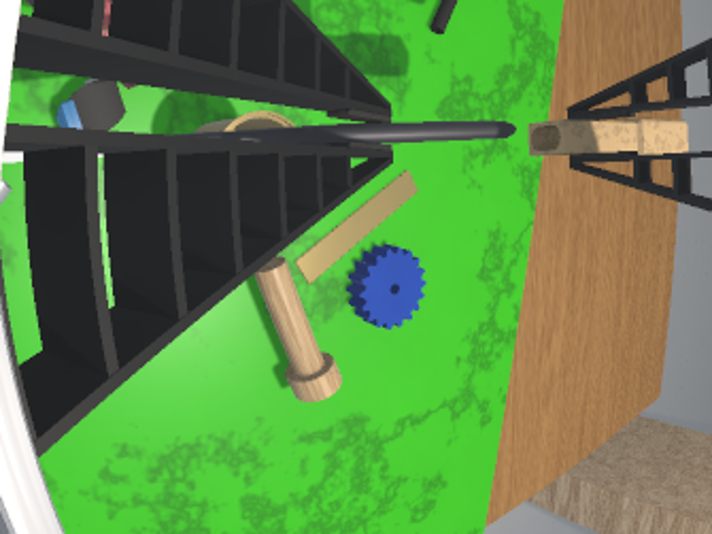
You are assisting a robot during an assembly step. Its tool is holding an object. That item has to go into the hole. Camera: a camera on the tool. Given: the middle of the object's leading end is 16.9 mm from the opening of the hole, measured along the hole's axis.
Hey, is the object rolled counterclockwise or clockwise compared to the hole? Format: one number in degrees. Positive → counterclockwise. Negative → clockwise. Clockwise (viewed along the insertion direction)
-7.7

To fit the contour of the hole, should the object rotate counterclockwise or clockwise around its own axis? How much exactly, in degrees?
counterclockwise, 7.7°

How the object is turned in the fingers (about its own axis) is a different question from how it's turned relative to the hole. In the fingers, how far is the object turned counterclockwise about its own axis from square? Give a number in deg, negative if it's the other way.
-7.7

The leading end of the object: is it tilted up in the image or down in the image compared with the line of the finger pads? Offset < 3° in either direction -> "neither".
neither

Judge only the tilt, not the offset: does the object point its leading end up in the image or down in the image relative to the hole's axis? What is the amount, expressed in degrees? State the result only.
up, 1.9°

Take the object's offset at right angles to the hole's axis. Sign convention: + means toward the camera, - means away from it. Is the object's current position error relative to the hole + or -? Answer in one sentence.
The error is +.

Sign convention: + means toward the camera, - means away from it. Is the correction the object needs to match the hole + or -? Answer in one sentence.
The correction is -.

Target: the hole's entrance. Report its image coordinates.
[545, 138]

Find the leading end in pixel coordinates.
[508, 129]

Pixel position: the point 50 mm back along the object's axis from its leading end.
[350, 134]

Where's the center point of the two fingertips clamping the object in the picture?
[381, 134]

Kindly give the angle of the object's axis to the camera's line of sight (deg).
51.0°

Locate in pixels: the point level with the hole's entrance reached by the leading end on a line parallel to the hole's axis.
[551, 129]

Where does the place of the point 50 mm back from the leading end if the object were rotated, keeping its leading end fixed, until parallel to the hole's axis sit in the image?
[348, 127]

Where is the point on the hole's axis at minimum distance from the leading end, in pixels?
[503, 138]
